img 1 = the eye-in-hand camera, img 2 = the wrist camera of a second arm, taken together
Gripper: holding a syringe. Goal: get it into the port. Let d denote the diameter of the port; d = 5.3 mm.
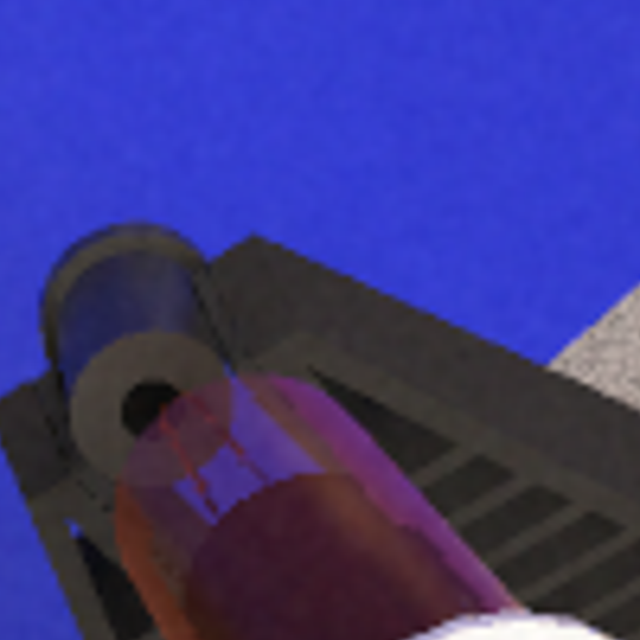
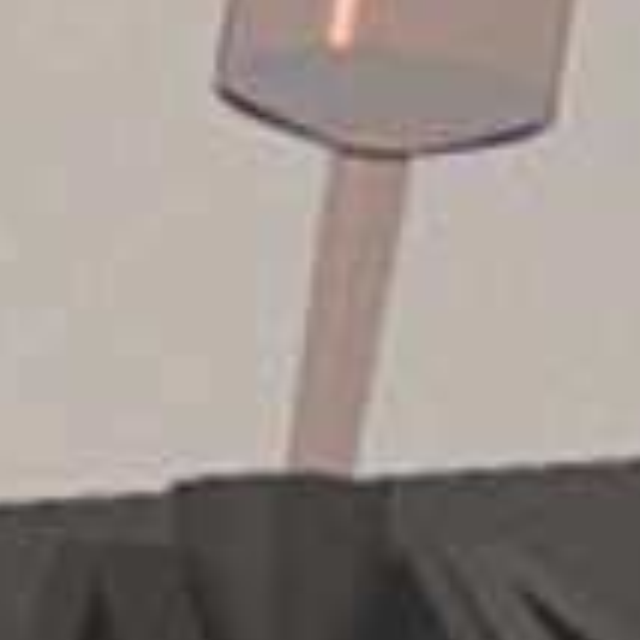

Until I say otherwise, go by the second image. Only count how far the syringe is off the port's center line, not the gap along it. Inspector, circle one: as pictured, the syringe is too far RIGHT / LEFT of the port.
Right
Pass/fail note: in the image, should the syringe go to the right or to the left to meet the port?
To the left
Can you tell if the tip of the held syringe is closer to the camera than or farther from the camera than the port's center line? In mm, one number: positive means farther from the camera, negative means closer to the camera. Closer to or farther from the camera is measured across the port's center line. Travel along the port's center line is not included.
-1
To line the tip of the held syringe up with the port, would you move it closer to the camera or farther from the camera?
Farther
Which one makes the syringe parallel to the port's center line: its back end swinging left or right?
Left
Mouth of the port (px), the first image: [152, 410]
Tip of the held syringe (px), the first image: [183, 417]
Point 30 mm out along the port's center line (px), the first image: [183, 550]
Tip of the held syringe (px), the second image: [318, 477]
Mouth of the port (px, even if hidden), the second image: [280, 489]
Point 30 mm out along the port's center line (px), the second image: [295, 15]
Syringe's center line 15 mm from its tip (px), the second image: [358, 239]
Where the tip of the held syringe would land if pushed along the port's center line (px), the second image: [318, 486]
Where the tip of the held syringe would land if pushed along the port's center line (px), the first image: [182, 415]
